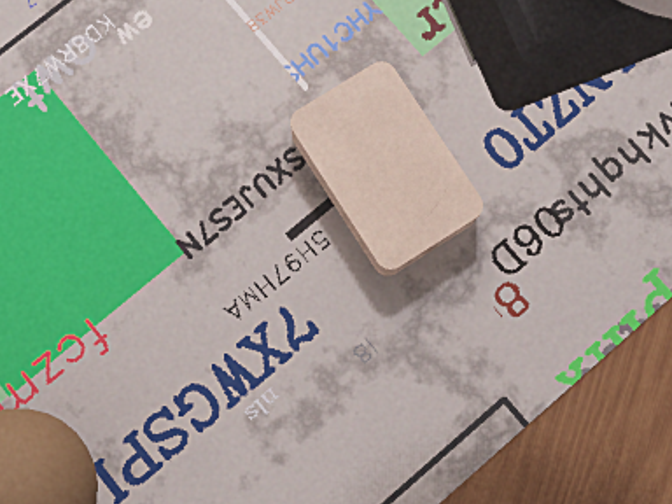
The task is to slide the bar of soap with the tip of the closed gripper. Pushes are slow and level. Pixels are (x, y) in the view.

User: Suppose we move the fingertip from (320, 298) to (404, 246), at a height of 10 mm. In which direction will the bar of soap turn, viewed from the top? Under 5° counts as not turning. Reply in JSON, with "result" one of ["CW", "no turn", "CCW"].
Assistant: {"result": "CCW"}

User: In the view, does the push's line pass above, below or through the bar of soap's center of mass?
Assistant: Below it

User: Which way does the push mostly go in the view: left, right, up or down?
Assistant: right
